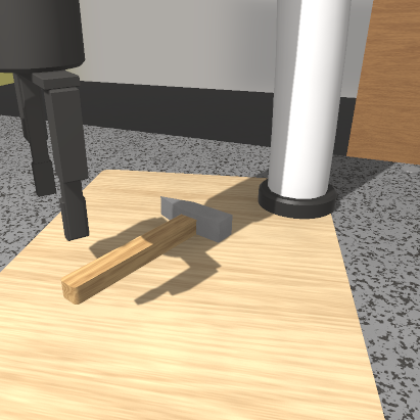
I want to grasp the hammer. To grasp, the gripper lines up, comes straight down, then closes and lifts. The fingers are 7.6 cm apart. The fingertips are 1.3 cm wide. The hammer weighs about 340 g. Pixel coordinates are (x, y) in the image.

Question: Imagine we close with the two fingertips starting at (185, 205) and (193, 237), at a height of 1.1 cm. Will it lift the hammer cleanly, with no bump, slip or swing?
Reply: Yes.
